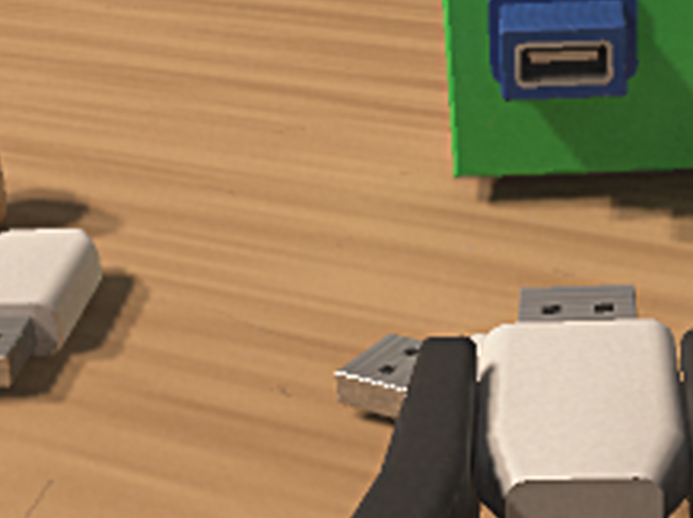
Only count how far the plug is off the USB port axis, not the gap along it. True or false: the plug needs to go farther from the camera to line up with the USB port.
False
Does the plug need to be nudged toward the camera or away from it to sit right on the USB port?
Toward it
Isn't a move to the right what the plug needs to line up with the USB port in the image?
No
